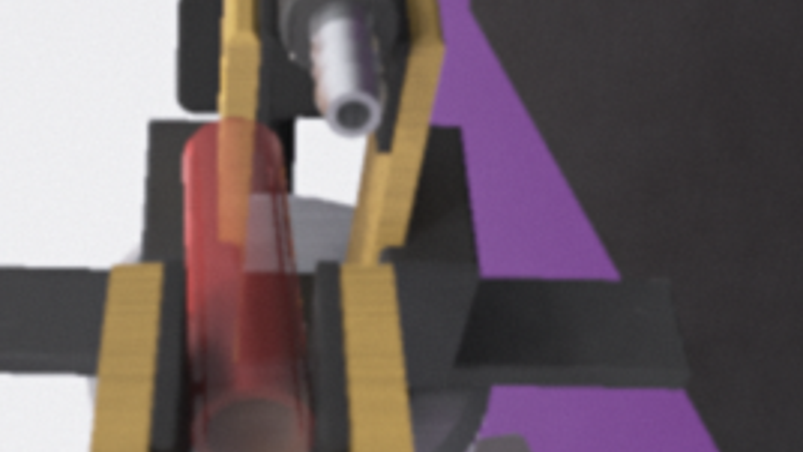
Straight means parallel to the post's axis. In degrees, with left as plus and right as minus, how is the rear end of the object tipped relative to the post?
-2.2°
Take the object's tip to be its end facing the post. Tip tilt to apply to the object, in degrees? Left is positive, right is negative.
-2.2°
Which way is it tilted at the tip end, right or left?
left
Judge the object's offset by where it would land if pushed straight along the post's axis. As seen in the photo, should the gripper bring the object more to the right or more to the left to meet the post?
It should bring it more to the right.
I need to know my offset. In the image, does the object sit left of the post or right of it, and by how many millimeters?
Left of it, 12.6 mm
